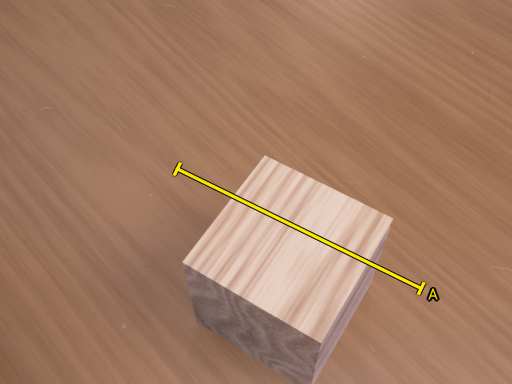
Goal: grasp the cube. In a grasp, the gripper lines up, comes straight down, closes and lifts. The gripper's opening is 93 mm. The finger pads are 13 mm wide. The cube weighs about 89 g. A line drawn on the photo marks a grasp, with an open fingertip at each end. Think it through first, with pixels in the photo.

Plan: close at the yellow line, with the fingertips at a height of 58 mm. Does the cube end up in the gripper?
Open fingertips: (177, 168) and (421, 288)
Way in: clear.
Between the pads: nothing. They close 6 mm short of it.
Answer: No
